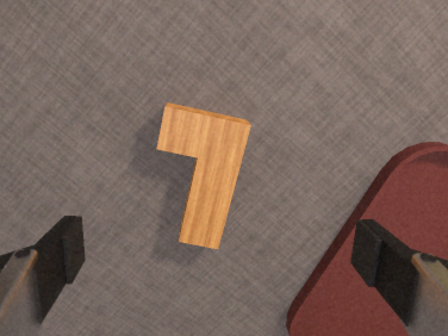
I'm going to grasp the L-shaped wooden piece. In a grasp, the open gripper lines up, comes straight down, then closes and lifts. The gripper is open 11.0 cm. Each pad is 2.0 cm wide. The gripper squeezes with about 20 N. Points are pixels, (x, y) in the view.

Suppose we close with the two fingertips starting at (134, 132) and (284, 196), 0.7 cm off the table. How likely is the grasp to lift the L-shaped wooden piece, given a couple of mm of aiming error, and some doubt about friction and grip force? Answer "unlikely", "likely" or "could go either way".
likely
